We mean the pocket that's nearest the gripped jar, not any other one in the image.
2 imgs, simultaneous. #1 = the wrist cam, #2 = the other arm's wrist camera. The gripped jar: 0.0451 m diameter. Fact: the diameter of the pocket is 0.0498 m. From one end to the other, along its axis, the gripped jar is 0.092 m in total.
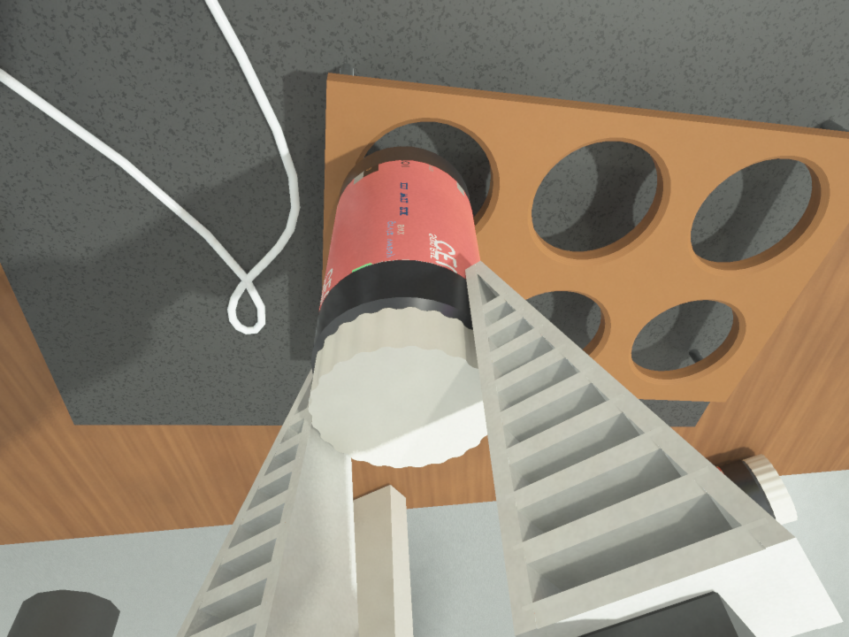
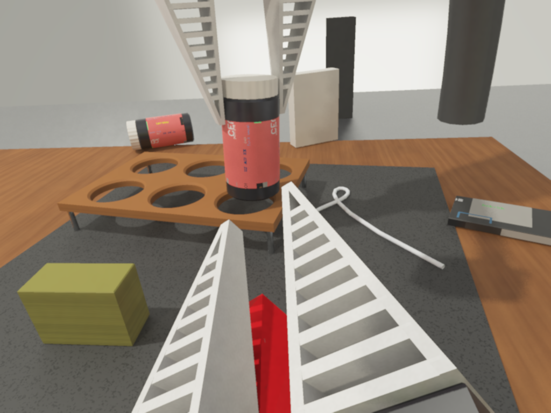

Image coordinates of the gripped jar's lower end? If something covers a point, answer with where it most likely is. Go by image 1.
[404, 205]
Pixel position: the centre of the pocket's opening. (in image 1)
[425, 192]
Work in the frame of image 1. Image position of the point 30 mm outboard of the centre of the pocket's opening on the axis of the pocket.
[432, 236]
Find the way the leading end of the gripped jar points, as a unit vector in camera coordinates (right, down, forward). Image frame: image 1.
[-0.03, -0.66, 0.75]
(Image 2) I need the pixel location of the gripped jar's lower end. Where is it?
[253, 190]
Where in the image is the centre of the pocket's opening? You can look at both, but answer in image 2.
[245, 199]
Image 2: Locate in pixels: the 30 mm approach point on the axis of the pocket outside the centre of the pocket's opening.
[241, 167]
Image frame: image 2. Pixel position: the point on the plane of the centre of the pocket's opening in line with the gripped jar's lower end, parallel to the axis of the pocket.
[254, 199]
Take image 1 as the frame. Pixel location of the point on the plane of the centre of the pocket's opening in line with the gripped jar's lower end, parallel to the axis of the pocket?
[403, 194]
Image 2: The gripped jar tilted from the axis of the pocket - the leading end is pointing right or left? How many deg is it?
Left, 3.1°
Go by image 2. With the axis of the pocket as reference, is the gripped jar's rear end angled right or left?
Right
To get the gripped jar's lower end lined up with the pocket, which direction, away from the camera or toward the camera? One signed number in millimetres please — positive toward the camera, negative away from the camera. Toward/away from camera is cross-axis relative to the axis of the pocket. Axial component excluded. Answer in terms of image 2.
-1.5
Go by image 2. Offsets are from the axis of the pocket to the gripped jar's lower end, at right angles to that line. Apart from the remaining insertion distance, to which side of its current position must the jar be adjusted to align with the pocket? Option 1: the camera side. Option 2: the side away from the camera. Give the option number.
2
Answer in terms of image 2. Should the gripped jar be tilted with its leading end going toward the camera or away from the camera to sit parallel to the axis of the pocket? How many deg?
Away, 1.0°
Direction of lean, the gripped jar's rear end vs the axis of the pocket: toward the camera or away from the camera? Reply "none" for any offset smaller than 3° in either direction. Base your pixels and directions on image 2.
none
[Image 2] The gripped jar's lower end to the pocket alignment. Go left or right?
Left
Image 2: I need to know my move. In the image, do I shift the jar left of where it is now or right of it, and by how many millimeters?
Left of it, 7.8 mm
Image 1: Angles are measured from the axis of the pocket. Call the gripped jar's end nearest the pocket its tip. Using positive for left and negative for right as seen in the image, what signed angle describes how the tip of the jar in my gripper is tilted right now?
-2.9°
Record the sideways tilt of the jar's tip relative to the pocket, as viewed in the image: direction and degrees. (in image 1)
Right, 2.9°
